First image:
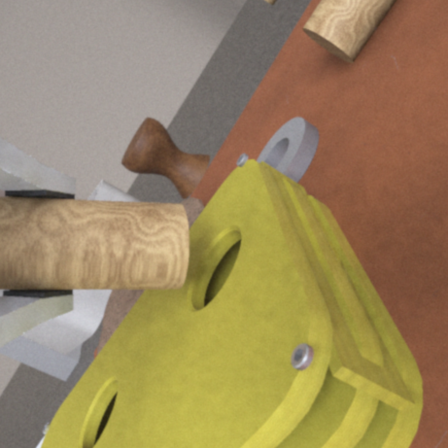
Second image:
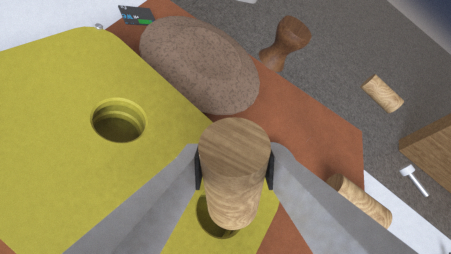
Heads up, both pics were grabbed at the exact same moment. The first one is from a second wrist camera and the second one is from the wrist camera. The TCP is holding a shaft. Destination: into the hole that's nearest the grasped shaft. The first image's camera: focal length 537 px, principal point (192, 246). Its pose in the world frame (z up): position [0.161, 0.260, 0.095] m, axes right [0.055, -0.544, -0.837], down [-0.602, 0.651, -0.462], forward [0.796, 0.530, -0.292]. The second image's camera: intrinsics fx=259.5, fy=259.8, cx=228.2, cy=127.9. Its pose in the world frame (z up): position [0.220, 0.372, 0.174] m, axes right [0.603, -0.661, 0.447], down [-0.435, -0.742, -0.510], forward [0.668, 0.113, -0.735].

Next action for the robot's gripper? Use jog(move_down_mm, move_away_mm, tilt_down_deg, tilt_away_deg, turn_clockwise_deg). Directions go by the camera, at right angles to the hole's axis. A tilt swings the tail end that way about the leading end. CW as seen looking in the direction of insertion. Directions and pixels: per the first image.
jog(0.8, 0.5, -27, -1, 0)
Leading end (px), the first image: (178, 246)
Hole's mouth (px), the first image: (212, 267)
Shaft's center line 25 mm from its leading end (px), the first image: (100, 245)
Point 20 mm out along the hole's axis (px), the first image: (161, 239)
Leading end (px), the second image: (232, 204)
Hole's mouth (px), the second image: (220, 210)
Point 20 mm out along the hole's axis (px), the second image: (236, 199)
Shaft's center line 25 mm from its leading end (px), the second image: (233, 183)
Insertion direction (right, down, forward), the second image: [-0.45, 0.51, 0.74]
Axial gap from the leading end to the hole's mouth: 14 mm
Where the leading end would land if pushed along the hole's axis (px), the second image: (221, 211)
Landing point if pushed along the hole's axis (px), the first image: (214, 266)
